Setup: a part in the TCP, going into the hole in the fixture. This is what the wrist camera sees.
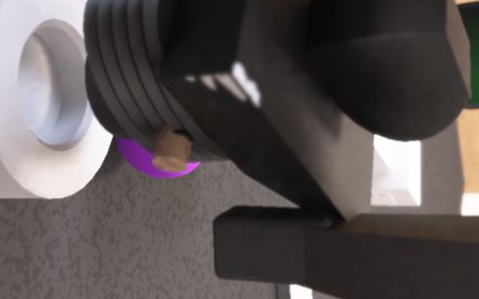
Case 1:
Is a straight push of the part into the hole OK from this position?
No. Swing the part's tail end 3° down in the image and 3° away from the camera, pivoting on its tip. Move the part 1.9 mm toward the camera. Then guide it straight in.

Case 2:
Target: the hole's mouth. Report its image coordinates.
[60, 84]

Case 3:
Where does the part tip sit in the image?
[118, 81]

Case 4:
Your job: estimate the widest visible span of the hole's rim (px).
119

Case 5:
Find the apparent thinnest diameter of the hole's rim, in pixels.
70

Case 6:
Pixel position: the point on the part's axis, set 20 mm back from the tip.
[247, 65]

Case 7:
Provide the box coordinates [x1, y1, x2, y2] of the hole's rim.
[22, 25, 93, 144]

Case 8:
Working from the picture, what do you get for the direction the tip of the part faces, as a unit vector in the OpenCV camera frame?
[-0.87, 0.11, 0.48]

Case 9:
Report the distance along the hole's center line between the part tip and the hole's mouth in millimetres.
8.5 mm

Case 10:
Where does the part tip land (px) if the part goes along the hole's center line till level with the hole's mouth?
[68, 85]
